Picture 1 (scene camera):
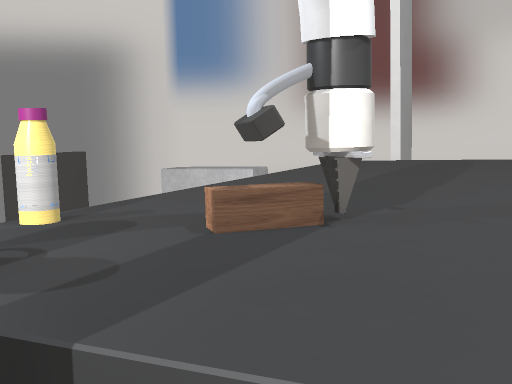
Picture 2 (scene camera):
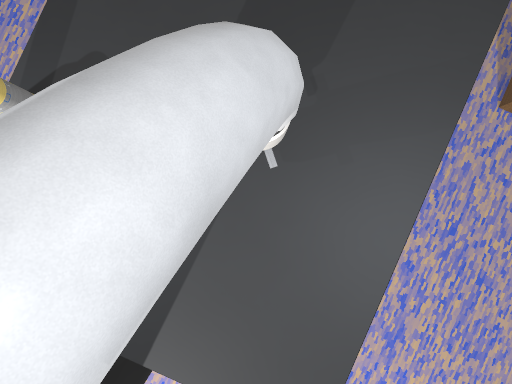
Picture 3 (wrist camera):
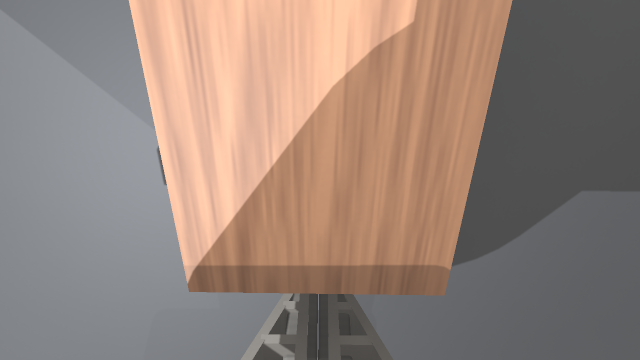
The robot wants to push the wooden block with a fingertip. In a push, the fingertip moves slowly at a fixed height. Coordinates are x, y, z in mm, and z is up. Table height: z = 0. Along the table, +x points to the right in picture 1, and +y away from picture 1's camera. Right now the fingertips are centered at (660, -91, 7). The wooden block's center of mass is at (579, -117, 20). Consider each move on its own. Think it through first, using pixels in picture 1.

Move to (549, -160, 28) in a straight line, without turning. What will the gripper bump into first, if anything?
Path of the gripper's tip: (340, 212) to (232, 204)
Height above the table: 7 mm to 28 mm
After 22 mm, a finger hits the wooden block at (320, 183).
Answer: The wooden block

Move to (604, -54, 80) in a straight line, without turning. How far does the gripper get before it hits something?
Path of the gripper's tip: (340, 212) to (284, 145)
Height above the table: 7 mm to 80 mm
Nothing is in the way.
Answer: All the way

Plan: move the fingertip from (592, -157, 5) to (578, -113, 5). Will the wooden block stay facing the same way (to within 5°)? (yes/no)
Center of mass: (264, 205)
Path: (278, 227) to (263, 220)
The line of the push goes through the center of mass.
That leaves almost no lever to turn it.
Answer: yes

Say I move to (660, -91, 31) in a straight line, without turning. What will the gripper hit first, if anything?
Path of the gripper's tip: (340, 212) to (340, 190)
Height above the table: 7 mm to 31 mm
Nothing is in the way.
Answer: Nothing

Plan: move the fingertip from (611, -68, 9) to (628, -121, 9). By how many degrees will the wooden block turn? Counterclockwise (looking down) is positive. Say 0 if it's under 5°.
Center of mass: (264, 205)
Path: (292, 210) to (313, 216)
Looking along the push, its line passes 45 mm left of the center of mass.
Pushing on the left turns it clockwise.
Answer: -42

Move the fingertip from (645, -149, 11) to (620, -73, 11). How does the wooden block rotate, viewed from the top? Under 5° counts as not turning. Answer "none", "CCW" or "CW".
Center of mass: (264, 205)
Path: (334, 217) to (301, 208)
Looking along the push, its line passes 53 mm right of the center of mass.
Pushing on the right turns it counterclockwise.
Answer: CCW
